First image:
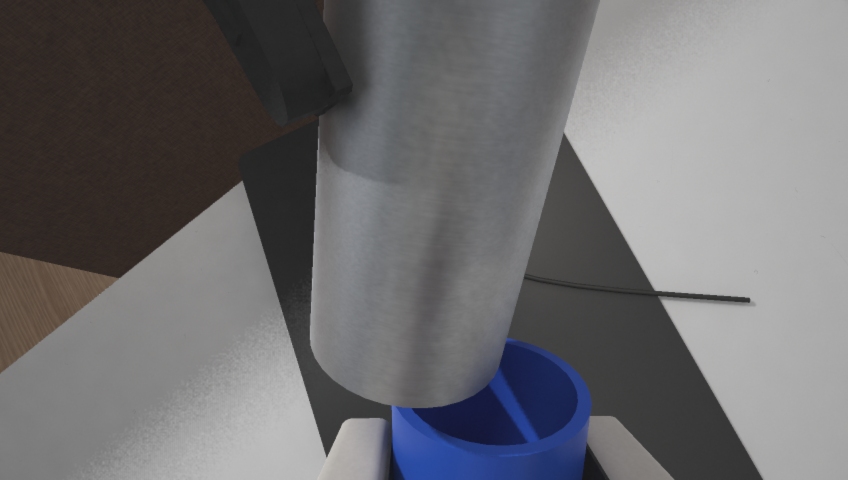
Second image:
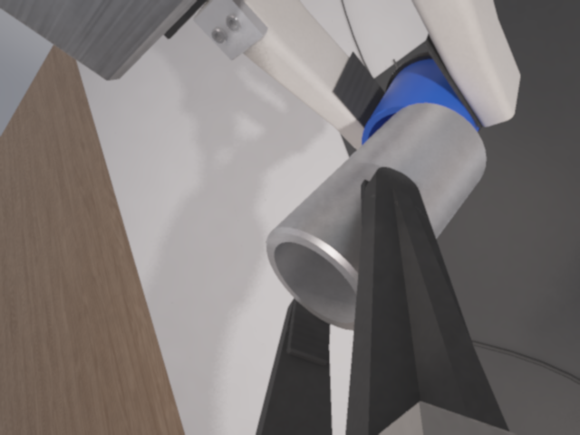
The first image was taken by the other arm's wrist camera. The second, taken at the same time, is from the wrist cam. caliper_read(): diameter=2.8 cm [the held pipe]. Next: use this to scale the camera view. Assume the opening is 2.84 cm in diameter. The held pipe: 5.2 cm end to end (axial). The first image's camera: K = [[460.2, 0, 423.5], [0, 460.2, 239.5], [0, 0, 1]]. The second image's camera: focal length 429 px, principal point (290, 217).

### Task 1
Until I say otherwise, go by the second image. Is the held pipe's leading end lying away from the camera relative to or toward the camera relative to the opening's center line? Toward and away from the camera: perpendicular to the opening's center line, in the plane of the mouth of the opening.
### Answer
Toward

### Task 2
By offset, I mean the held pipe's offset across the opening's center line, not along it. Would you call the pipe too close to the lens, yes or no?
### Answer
Yes

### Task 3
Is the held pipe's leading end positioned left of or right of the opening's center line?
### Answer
Right

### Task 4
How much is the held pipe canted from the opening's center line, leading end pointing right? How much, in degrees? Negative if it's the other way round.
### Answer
12

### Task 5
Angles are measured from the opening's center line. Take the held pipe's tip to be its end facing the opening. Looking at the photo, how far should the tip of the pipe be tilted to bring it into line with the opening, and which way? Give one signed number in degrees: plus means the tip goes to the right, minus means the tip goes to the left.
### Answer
-12°
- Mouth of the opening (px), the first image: (488, 383)
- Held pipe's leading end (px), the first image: (407, 335)
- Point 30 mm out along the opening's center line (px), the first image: (496, 207)
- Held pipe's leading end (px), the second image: (432, 151)
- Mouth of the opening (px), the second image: (411, 151)
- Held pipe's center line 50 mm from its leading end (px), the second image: (320, 277)
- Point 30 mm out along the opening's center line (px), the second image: (377, 219)
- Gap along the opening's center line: 11.9 mm
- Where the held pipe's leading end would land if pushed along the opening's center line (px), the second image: (443, 125)
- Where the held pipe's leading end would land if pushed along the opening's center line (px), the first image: (407, 403)

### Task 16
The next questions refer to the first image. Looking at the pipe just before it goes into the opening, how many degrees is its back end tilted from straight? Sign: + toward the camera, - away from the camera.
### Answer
+8°

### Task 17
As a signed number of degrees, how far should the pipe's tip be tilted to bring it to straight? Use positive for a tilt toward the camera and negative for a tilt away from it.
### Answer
+8°
